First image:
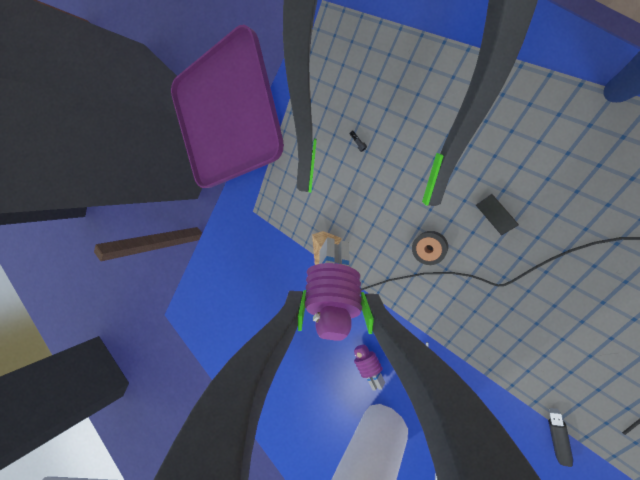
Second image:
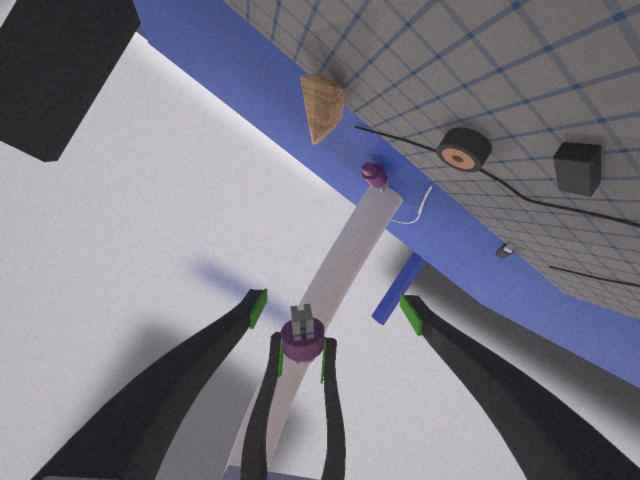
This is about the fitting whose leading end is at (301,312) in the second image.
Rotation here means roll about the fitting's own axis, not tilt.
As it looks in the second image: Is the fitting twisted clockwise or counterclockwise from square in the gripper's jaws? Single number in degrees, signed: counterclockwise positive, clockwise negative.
18

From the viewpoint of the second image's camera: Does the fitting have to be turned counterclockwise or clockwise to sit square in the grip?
clockwise

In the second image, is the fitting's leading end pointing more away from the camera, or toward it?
toward

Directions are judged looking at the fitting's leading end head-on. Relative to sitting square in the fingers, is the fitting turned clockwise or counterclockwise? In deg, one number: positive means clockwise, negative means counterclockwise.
-18

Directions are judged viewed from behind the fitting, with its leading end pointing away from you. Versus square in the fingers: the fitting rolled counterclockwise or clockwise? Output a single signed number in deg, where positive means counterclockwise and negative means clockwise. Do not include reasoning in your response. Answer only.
-18
